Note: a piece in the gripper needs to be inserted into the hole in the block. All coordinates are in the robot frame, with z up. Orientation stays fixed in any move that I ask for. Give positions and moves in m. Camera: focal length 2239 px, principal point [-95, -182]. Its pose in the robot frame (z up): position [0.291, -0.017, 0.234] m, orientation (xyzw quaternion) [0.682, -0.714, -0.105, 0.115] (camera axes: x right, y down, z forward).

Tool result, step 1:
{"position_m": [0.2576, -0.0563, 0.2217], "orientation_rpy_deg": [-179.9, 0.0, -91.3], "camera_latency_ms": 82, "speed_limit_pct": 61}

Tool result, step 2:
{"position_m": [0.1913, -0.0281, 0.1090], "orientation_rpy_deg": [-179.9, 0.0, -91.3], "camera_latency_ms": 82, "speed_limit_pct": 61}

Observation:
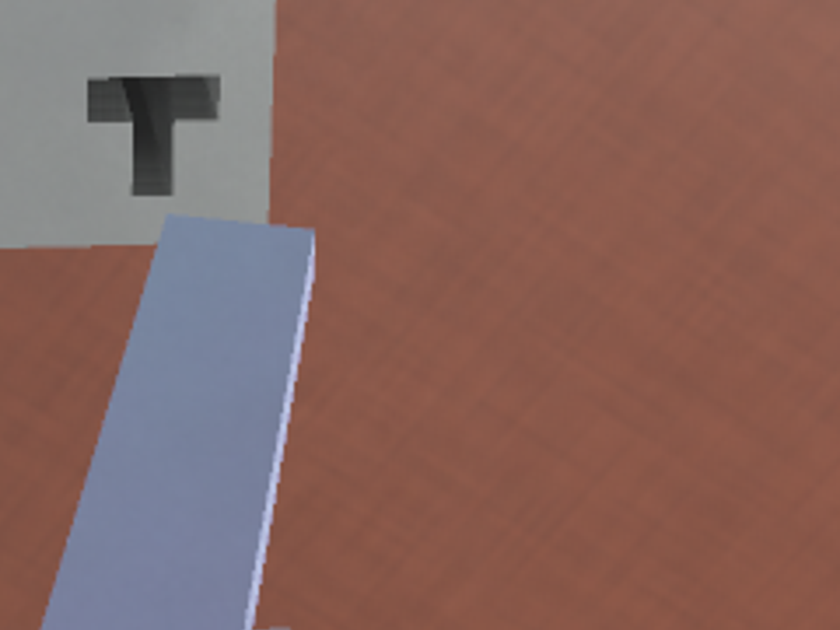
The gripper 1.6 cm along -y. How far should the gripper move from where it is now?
[0.0000, -0.0160, 0.0000]
